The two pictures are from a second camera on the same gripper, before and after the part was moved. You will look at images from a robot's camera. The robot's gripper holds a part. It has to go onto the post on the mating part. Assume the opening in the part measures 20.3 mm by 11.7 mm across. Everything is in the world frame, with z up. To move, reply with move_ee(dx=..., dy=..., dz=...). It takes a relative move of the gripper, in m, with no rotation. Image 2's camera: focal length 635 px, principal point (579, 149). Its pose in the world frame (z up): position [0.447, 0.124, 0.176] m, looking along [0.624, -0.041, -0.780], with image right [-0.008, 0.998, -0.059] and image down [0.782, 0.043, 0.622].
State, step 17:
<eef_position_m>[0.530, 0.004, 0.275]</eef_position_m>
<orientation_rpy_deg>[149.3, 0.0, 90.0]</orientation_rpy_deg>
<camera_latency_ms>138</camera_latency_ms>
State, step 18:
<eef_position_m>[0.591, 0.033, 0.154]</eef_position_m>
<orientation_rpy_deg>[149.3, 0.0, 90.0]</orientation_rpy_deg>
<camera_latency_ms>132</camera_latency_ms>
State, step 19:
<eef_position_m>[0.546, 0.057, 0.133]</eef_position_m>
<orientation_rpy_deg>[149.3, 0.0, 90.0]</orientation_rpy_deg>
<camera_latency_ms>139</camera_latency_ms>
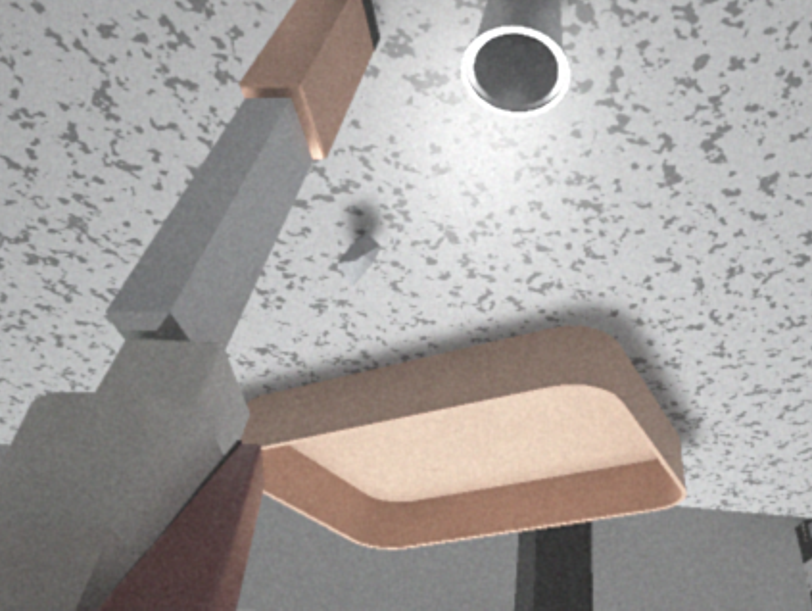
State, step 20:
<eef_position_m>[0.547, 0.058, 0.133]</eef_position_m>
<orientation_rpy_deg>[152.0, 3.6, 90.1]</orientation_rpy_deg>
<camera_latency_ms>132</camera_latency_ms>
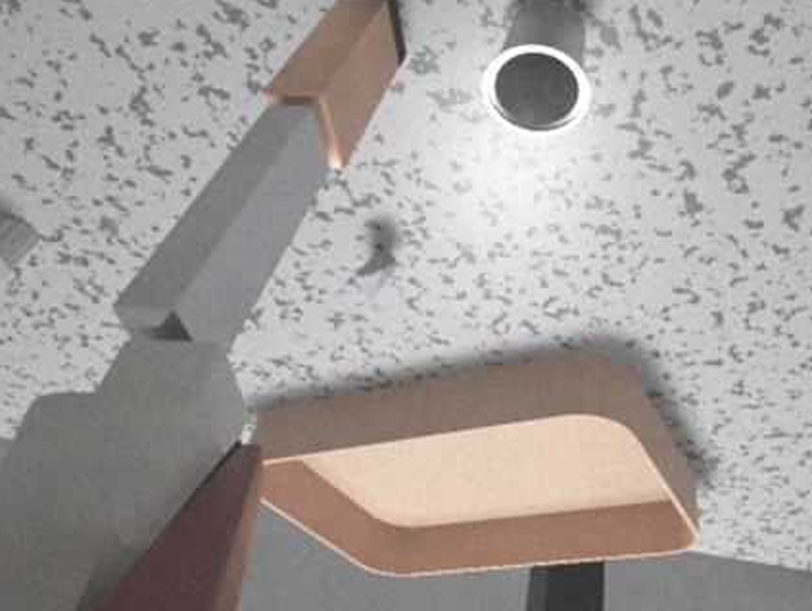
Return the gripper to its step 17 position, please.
move_ee(dx=-0.017, dy=-0.054, dz=0.142)
